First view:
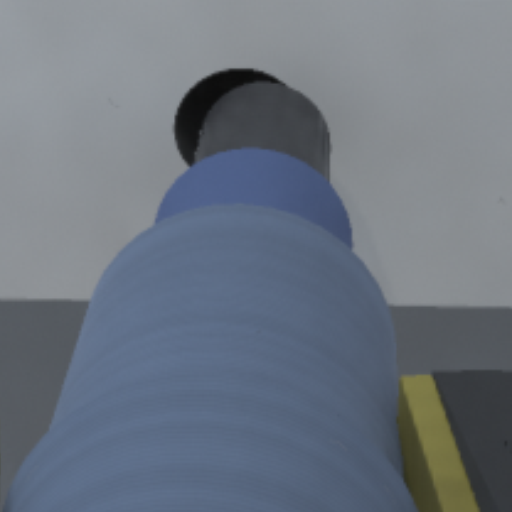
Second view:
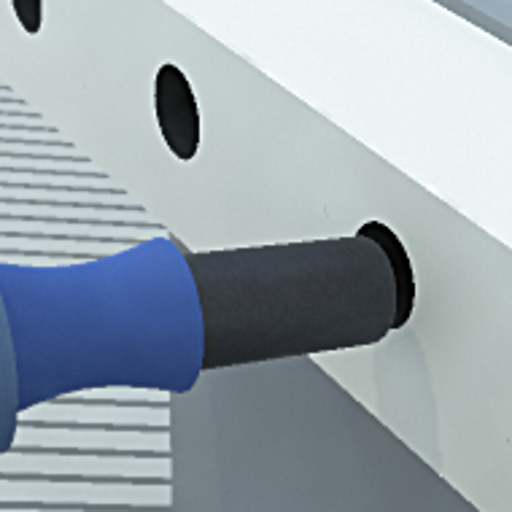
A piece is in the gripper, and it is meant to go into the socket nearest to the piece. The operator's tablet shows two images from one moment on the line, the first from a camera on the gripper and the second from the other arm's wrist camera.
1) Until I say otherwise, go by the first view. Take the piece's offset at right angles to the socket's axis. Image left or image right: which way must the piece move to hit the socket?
Image left
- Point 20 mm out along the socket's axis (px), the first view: (245, 256)
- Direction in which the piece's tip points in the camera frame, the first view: [0.12, -0.31, 0.94]
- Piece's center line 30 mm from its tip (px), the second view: (37, 333)
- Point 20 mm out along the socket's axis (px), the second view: (185, 329)
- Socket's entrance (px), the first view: (239, 128)

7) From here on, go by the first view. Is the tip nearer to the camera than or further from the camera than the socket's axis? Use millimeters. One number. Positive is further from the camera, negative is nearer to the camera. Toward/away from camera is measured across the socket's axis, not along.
-0.1

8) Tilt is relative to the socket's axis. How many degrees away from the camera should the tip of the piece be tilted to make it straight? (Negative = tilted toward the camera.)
-5.5°

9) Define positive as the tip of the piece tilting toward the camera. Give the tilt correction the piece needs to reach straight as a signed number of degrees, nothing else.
5.5
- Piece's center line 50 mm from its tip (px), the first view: (220, 489)
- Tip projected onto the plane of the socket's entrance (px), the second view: (393, 283)
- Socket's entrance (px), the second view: (381, 276)
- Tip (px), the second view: (368, 290)
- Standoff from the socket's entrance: 2.8 mm

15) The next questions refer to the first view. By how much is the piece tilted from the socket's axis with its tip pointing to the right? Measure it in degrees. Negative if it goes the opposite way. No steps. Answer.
3.8
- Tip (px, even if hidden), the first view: (265, 142)
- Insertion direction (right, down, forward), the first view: [0.05, -0.40, 0.92]
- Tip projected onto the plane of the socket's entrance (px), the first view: (264, 126)
